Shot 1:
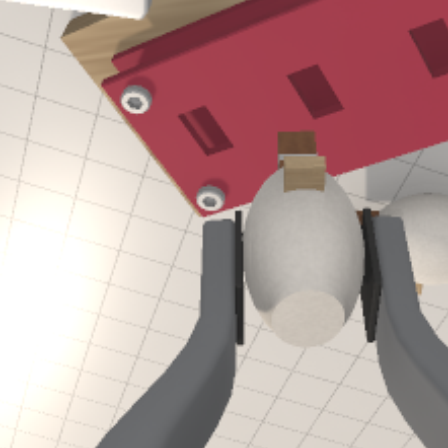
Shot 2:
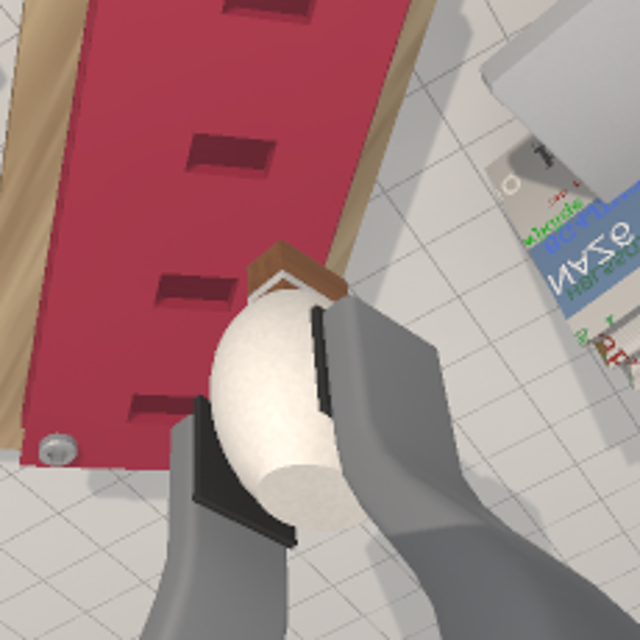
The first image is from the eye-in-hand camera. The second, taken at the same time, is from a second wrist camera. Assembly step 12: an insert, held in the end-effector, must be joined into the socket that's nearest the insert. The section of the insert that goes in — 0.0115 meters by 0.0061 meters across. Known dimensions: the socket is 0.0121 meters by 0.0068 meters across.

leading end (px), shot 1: (295, 154)
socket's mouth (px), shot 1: (315, 92)
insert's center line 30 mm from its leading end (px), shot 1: (306, 301)
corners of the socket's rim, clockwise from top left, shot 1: (286, 75), (317, 63), (344, 109), (314, 119)
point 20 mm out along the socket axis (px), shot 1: (308, 160)
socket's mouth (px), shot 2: (231, 156)
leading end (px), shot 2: (297, 272)
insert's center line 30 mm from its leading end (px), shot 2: (313, 474)
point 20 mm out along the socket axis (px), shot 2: (252, 246)
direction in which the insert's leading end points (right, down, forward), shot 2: [-0.03, -0.62, 0.78]
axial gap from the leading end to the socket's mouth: 24.0 mm
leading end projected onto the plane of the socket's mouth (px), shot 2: (266, 162)
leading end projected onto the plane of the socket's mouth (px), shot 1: (305, 71)
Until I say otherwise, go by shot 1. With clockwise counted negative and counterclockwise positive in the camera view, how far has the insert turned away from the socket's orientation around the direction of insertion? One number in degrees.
-29°
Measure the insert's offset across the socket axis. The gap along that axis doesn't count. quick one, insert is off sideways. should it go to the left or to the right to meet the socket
to the right
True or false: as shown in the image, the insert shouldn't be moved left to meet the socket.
True
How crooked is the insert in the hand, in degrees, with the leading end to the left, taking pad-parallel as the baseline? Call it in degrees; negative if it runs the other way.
0
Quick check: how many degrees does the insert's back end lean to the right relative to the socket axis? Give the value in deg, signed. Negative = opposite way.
8
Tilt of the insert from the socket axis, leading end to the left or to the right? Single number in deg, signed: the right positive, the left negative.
-8
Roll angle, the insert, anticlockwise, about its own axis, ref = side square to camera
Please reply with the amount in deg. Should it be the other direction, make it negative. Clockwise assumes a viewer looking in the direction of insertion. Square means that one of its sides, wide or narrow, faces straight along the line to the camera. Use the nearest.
-4
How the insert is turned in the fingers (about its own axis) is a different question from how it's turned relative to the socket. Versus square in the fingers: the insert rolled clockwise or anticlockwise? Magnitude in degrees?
0 degrees
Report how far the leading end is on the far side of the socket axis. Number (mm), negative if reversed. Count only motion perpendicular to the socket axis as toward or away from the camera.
-4.7
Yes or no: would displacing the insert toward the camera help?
No
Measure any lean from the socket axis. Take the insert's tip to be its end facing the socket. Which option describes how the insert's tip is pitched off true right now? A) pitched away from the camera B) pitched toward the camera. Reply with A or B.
B
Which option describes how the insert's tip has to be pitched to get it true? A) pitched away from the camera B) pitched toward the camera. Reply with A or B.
A
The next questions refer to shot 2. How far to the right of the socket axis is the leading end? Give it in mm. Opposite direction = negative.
4.6
